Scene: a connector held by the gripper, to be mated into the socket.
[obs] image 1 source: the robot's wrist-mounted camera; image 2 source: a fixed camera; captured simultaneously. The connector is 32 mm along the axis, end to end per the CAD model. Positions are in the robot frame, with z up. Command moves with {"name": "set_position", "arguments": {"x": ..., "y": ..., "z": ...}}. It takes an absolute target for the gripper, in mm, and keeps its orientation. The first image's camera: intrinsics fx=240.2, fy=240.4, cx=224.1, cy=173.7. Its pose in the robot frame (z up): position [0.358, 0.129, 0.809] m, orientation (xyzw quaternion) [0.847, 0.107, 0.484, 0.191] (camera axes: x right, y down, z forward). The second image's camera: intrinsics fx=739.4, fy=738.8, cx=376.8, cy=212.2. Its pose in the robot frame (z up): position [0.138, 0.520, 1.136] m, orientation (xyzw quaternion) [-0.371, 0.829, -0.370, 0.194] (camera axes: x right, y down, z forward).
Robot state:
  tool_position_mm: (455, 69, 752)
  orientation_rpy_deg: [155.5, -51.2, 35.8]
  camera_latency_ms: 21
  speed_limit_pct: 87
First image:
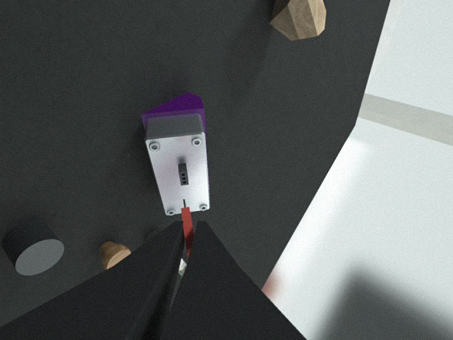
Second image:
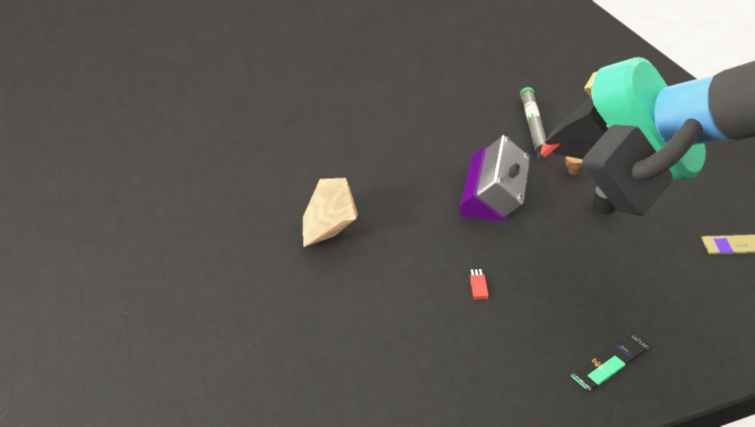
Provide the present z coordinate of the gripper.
752

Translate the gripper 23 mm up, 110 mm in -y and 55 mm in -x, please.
{"name": "set_position", "arguments": {"x": 400, "y": -41, "z": 775}}

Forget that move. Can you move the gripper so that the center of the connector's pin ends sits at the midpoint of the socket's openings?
{"name": "set_position", "arguments": {"x": 471, "y": 75, "z": 733}}
